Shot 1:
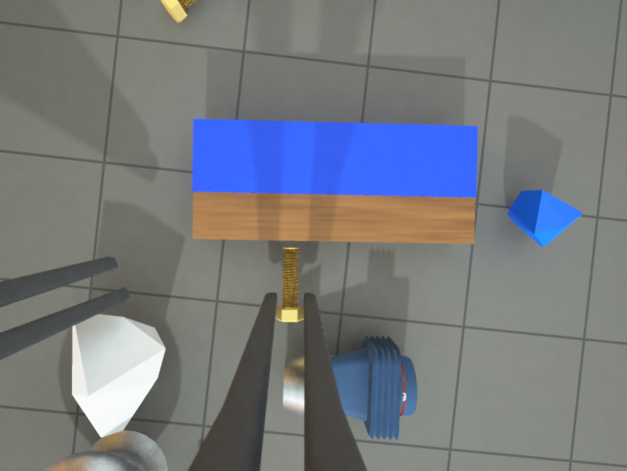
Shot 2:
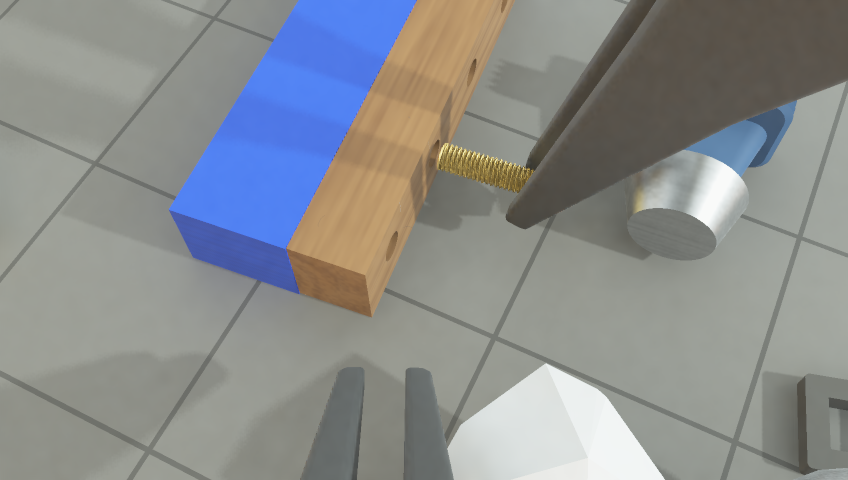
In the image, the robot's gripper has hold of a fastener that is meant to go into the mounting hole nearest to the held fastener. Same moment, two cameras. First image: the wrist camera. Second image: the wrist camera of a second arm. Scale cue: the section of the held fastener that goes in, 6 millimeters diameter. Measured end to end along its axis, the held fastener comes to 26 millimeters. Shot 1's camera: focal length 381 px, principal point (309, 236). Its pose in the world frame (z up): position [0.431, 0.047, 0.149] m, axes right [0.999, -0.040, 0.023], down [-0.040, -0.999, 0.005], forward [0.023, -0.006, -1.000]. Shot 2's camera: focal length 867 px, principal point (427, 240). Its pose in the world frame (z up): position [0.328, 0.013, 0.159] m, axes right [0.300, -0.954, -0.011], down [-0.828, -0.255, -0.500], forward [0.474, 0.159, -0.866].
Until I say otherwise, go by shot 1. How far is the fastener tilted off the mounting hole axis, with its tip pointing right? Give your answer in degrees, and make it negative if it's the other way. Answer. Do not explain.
0
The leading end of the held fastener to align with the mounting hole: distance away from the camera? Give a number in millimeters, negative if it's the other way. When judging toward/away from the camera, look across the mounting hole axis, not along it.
3.5
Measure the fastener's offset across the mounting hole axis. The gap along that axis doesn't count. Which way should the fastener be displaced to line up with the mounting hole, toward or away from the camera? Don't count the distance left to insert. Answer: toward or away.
away
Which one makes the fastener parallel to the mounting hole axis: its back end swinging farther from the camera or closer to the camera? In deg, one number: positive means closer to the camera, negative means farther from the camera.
0
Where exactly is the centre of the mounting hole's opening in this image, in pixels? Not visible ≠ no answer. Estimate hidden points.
(297, 240)
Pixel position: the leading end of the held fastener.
(291, 247)
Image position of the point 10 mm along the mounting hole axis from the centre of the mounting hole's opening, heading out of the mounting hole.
(297, 267)
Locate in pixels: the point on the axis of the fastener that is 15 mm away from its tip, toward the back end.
(290, 289)
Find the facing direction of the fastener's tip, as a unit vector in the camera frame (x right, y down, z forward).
[0.02, -1.00, 0.00]
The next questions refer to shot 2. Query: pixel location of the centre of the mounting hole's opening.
(434, 154)
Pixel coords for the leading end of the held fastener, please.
(441, 156)
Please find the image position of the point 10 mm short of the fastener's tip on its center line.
(487, 170)
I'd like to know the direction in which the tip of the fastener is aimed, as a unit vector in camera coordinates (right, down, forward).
[-0.94, -0.30, 0.19]
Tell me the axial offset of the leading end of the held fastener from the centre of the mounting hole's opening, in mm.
2.5
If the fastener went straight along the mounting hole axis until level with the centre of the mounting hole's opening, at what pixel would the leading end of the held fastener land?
(430, 152)
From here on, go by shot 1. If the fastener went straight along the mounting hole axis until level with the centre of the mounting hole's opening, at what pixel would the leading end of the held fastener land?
(291, 240)
